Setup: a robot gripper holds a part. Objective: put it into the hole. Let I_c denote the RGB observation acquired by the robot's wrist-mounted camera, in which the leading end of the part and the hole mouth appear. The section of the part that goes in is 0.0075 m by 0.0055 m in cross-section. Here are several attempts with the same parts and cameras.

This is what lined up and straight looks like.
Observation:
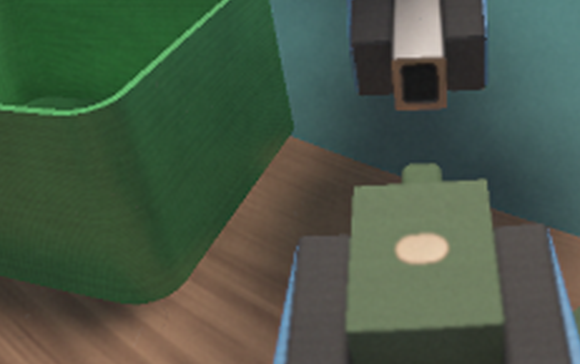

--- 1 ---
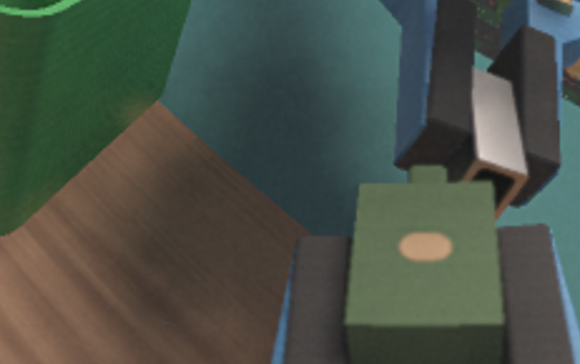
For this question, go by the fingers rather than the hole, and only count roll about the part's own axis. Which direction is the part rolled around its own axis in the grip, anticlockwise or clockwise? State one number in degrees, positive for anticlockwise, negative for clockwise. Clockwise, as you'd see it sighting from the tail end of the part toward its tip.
-2.3
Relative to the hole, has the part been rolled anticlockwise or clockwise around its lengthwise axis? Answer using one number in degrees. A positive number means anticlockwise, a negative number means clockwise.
26.6
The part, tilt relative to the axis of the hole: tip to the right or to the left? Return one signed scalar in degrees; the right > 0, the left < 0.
1.9
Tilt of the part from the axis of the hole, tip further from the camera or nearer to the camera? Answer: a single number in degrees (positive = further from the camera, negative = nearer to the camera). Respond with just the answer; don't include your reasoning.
1.1
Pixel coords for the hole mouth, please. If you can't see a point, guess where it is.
(486,191)

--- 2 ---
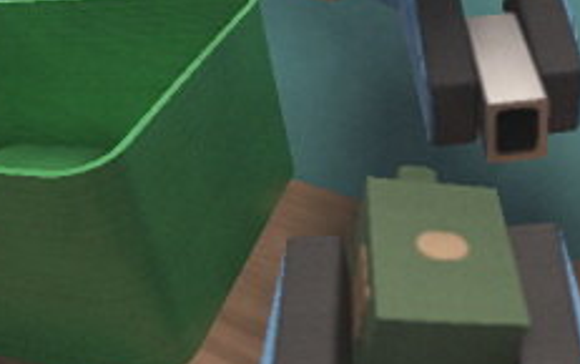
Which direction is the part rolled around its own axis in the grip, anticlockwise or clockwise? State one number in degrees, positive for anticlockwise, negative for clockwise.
-14.6
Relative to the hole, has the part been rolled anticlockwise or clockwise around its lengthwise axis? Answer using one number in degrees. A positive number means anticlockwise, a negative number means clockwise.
-14.6
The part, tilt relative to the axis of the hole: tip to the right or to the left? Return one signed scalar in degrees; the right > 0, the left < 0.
0.1
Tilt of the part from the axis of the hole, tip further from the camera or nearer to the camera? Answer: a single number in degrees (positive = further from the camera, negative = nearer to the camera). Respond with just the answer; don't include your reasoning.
0.3
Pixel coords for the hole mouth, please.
(517,131)

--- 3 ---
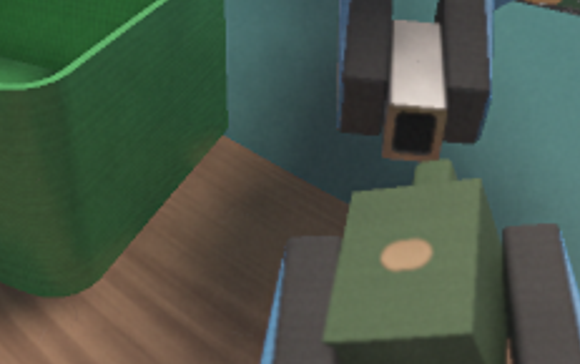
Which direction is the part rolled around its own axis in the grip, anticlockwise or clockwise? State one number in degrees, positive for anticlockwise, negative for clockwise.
11.4
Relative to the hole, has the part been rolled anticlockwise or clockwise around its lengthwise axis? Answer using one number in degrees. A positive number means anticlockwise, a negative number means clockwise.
21.7
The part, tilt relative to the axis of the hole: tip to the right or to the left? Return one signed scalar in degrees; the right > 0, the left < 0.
6.5
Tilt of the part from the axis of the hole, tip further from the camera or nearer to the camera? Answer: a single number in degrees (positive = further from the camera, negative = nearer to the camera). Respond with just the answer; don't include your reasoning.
-3.3
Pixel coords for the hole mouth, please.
(414,133)

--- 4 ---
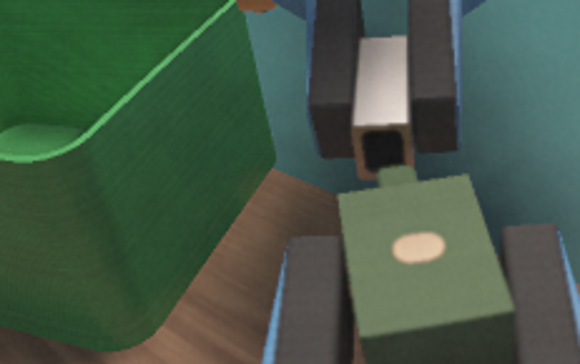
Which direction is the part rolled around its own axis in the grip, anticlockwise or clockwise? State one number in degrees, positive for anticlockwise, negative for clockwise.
0.0
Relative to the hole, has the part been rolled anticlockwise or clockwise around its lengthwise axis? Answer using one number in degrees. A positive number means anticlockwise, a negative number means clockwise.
-0.5
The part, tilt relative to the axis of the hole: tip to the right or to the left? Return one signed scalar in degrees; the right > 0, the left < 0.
-8.8
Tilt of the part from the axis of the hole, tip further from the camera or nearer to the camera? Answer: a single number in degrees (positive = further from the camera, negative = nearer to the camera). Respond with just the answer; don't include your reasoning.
1.3
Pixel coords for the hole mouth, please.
(383,151)

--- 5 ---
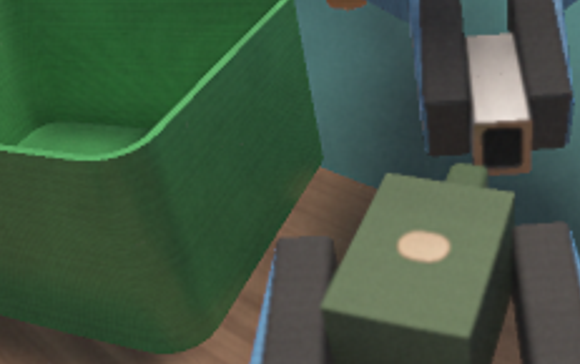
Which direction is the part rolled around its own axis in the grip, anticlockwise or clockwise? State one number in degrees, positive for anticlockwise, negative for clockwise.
0.0
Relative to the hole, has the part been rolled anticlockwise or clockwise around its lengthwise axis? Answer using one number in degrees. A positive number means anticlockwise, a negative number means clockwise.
0.0
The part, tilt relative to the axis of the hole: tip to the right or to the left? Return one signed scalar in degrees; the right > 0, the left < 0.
17.9
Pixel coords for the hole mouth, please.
(502,148)
